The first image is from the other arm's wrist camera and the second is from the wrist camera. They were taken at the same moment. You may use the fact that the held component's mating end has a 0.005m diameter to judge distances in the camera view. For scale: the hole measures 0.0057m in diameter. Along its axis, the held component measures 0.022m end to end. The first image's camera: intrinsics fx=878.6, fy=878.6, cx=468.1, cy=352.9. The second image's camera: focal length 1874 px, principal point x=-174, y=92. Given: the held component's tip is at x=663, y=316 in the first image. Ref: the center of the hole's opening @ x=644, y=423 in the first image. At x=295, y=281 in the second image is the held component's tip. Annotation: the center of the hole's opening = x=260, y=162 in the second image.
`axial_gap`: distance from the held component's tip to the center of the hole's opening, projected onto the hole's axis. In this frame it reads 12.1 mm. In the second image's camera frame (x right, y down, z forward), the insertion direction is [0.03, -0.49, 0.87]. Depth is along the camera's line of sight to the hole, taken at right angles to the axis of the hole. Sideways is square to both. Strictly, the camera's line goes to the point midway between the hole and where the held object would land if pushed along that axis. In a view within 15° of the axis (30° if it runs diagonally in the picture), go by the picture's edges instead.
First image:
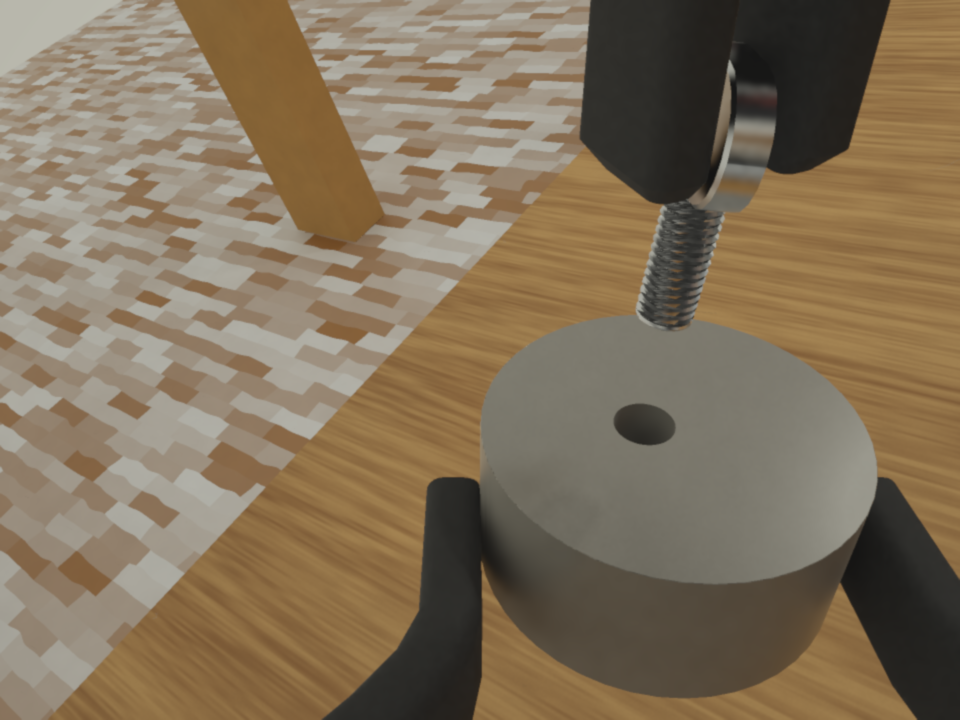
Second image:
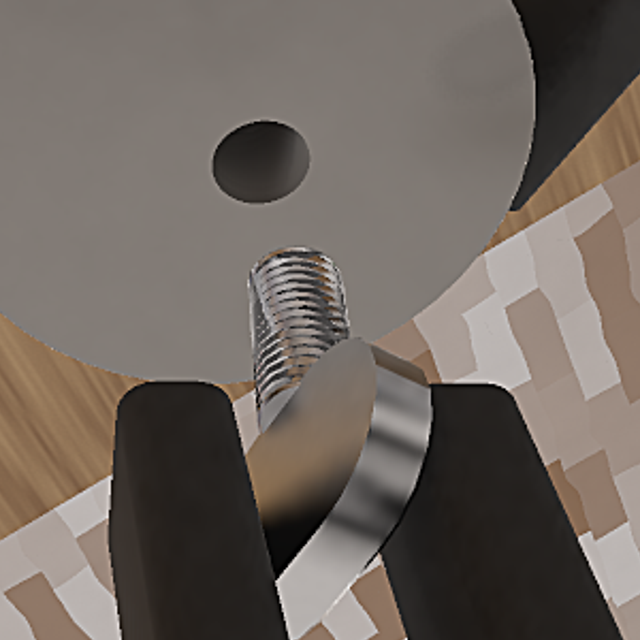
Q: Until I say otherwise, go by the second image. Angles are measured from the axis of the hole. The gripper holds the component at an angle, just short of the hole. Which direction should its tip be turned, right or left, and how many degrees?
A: Left, 7 degrees

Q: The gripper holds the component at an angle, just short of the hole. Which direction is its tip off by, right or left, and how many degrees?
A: Right, 7 degrees
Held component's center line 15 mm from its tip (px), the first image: x=710, y=148
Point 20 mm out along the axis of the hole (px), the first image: x=675, y=236
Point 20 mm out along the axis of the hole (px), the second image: x=328, y=371
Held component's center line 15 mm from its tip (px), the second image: x=312, y=466
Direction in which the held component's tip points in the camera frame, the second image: [0.16, -0.49, 0.86]
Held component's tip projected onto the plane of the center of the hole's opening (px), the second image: x=257, y=164
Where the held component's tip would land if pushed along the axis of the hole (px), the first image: x=645, y=422

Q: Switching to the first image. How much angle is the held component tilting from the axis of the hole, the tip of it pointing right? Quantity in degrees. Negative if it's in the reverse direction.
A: -5
